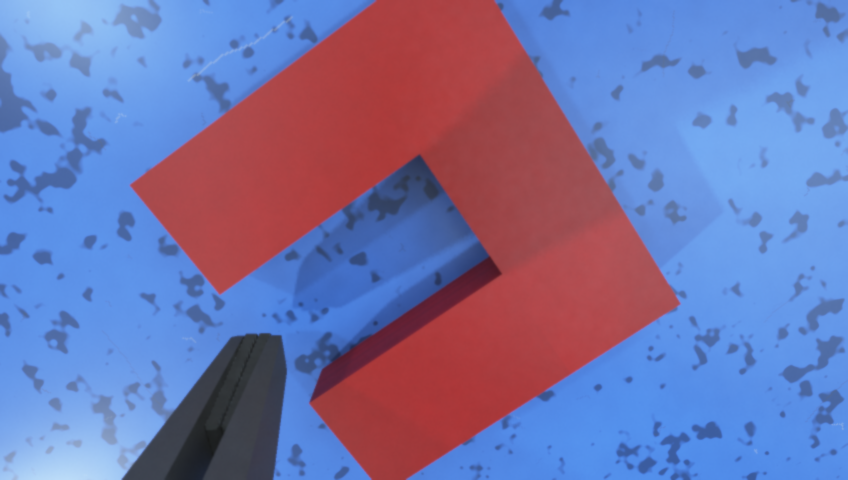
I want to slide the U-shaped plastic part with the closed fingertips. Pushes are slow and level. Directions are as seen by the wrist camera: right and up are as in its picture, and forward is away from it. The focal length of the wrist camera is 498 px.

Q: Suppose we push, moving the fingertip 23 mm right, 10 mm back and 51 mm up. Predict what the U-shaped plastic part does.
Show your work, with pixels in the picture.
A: The push goes from (262, 348) to (370, 81).
In the picture, it goes mostly up.
The center of mass is at (430, 228).
The push's line passes left of the center of mass.
Pushing up, left of the center of mass, turns it clockwise.
Answer: It slides, and turns clockwise by about 35° (seen from above).
